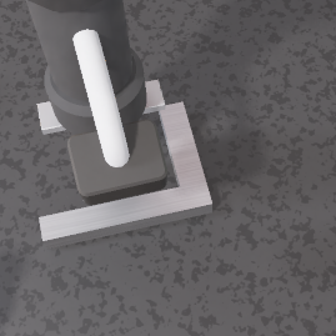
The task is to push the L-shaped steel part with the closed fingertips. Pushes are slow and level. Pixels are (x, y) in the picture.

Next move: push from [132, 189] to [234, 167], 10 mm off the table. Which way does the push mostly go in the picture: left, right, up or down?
right

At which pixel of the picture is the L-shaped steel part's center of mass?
[148, 189]

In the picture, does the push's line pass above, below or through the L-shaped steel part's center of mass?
Through it

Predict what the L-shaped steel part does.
It slides along with almost no turn.
